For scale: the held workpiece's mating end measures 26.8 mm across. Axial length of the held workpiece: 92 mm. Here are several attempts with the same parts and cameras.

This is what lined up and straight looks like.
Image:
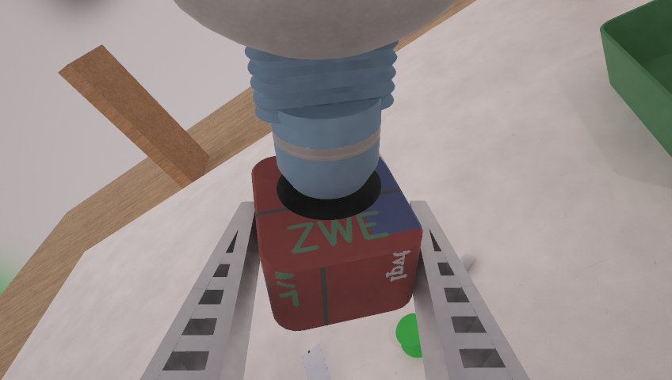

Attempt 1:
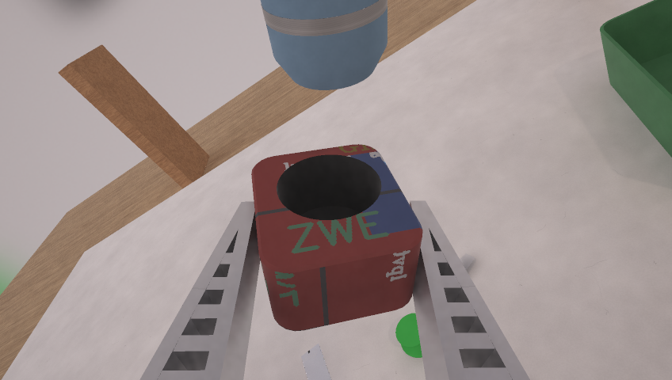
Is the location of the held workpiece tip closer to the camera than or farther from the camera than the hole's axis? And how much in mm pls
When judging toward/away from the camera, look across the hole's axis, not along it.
farther, 7.7 mm
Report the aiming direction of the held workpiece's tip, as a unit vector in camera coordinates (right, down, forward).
[0.10, 0.69, 0.71]

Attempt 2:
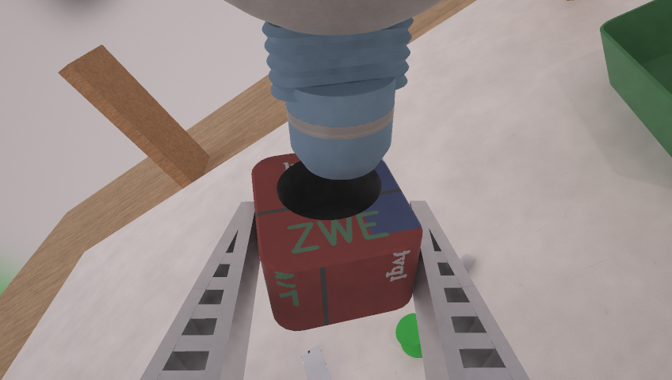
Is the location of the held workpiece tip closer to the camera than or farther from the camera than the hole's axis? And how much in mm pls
farther, 3.8 mm
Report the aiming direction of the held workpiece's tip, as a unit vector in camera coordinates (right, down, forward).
[0.02, 0.77, 0.63]

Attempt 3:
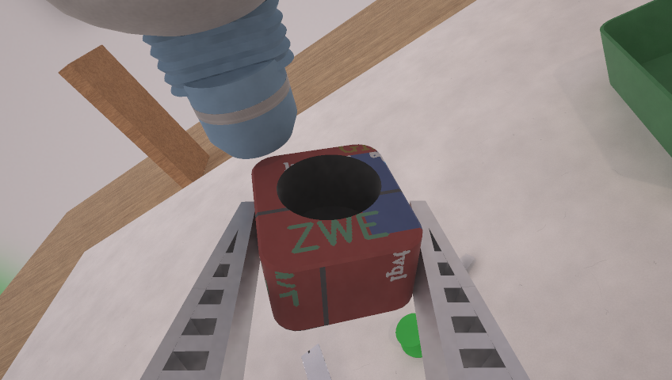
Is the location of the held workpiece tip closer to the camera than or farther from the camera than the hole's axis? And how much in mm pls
farther, 18.5 mm
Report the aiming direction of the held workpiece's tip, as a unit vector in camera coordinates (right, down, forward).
[0.18, 0.70, 0.69]

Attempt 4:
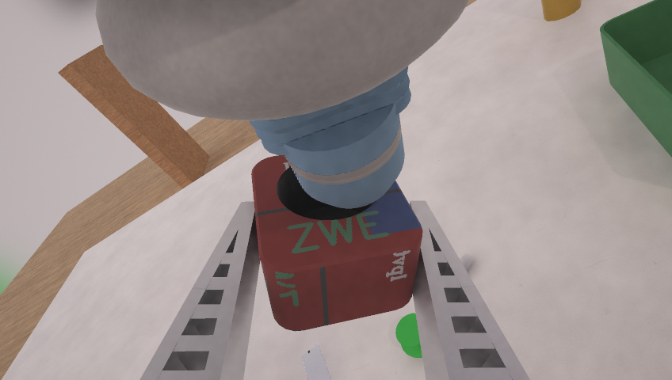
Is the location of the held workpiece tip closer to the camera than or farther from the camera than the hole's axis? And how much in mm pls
closer, 5.4 mm
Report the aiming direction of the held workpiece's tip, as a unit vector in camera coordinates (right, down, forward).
[0.24, 0.58, 0.78]
